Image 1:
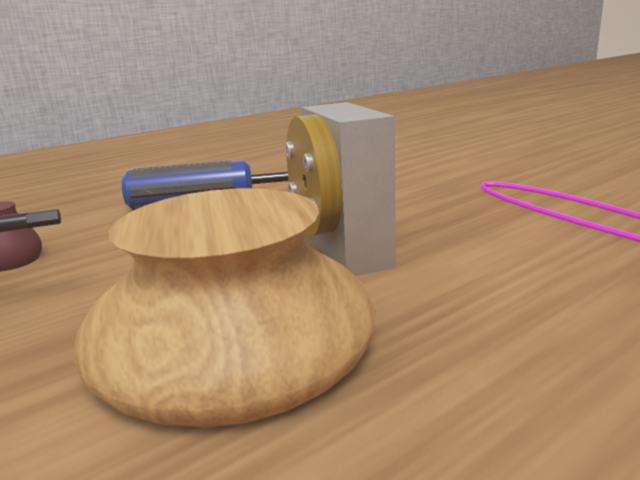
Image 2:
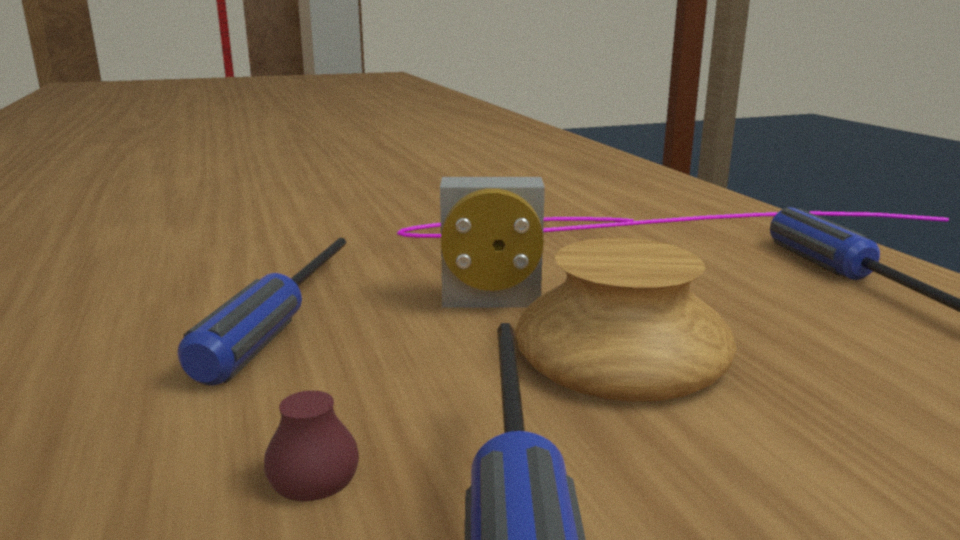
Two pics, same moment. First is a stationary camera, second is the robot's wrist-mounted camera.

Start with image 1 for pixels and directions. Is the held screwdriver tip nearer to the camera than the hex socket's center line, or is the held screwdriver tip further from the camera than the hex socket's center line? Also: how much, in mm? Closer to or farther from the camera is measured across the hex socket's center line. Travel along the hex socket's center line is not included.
0.0 mm

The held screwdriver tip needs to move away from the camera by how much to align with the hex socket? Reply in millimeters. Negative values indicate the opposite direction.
0.0
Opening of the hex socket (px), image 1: (304, 182)
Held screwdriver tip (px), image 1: (60, 216)
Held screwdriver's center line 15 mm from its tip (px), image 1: (11, 222)
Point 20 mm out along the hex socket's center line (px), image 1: (253, 189)
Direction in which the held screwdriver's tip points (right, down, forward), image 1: [0.95, -0.16, 0.27]
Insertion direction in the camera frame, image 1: [0.95, -0.16, 0.26]
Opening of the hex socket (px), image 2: (498, 245)
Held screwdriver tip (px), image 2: (505, 328)
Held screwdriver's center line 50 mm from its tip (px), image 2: (512, 406)
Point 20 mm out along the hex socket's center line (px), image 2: (499, 260)
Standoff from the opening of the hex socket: 87.5 mm
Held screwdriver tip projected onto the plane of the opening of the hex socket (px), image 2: (498, 245)
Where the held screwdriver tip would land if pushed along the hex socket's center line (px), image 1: (304, 181)

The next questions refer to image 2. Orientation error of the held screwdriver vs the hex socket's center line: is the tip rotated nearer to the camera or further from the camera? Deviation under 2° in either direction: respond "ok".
ok
